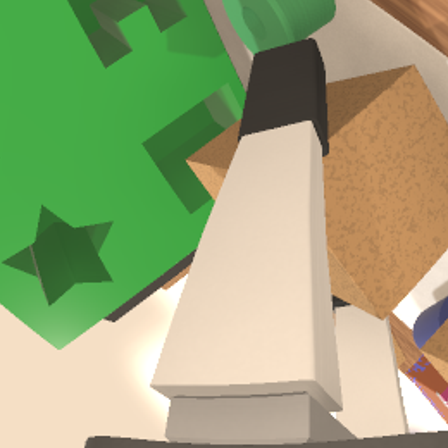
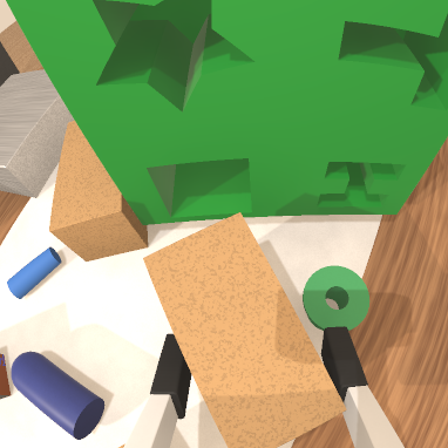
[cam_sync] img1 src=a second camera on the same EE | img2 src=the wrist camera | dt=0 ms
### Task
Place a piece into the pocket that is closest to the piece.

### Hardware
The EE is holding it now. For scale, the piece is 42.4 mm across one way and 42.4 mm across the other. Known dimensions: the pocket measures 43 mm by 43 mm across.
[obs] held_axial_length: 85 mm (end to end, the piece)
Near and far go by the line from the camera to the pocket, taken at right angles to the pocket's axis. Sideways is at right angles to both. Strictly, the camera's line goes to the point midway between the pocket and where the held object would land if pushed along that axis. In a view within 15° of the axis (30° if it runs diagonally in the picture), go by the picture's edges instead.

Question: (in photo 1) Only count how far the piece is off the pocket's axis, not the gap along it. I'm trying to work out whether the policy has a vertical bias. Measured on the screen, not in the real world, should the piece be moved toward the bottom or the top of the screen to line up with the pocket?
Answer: Bottom
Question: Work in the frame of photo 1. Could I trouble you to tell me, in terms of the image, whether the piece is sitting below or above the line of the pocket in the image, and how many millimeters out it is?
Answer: Above, 7.1 mm
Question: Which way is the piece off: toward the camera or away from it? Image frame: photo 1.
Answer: Away from the camera, 4.9 mm.
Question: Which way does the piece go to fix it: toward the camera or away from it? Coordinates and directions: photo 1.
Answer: Toward the camera, 4.9 mm.
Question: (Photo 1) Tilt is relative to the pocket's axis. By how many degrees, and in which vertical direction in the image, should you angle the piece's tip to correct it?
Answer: 9° up
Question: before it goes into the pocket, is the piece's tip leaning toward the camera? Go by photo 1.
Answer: no
